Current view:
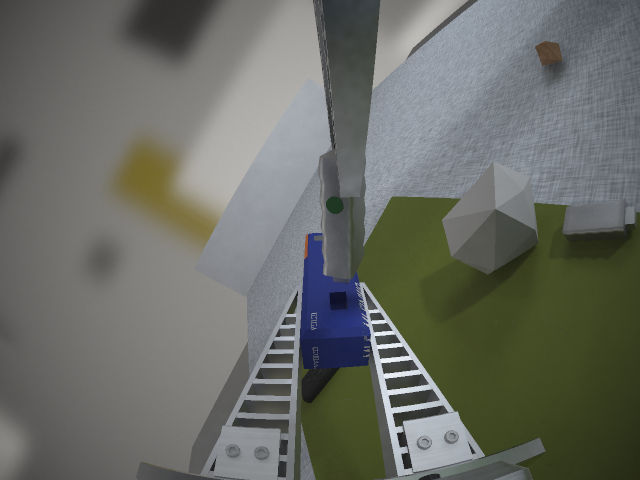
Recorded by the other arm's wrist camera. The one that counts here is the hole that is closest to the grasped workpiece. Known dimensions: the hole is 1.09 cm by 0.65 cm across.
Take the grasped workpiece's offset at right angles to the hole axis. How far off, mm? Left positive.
-2.4 mm
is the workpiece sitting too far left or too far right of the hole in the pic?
too far right
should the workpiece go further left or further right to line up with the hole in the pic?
further left
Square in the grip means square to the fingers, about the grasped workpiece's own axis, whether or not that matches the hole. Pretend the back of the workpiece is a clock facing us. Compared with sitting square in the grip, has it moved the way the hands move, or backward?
It has moved the way the hands move, 22°.
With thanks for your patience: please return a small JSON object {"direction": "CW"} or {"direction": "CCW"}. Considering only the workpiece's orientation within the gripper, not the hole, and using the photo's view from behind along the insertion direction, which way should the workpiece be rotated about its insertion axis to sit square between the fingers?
{"direction": "CCW"}
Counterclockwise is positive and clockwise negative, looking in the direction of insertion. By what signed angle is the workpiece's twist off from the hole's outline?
-22°
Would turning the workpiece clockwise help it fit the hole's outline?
No.
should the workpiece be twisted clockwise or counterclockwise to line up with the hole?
counterclockwise
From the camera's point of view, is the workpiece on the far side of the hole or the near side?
The far side
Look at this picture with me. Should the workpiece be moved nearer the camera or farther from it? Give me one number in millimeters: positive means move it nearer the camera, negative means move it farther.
+2.2 mm
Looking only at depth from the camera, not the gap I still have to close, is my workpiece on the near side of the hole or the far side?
It's on the far side.
